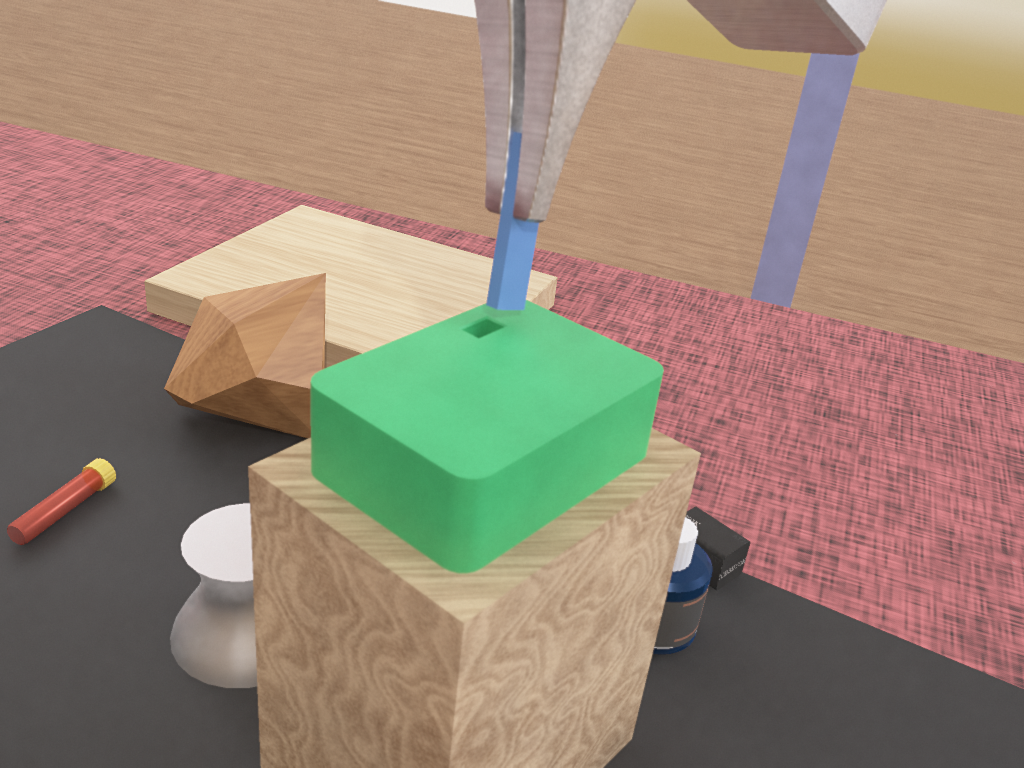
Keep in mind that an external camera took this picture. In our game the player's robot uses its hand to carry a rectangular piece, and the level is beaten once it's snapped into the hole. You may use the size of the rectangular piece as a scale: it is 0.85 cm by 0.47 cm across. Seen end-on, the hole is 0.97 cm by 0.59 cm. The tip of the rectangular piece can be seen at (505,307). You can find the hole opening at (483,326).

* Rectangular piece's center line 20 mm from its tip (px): (518,227)
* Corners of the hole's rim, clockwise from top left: (461,328), (487,316), (505,325), (478,337)
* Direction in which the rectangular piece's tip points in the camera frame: [-0.16, 0.96, 0.25]
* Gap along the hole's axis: 3.8 mm
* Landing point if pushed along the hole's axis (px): (503,321)
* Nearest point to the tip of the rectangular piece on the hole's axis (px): (484,313)

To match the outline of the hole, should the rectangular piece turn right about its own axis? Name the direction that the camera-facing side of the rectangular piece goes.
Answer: Yes

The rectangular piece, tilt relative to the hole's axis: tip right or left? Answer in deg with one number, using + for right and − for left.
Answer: -3

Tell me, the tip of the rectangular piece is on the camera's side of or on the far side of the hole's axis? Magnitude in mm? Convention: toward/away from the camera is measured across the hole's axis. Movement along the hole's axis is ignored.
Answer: Far side, 4.2 mm

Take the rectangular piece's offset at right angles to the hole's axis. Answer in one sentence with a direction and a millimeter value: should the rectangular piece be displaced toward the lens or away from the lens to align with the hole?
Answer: It should be displaced 4.2 mm toward the lens.

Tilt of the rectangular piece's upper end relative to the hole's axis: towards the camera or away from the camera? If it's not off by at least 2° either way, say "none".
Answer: Away

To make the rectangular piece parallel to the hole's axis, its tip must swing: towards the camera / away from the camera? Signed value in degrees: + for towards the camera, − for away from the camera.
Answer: -16
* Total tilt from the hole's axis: 16°
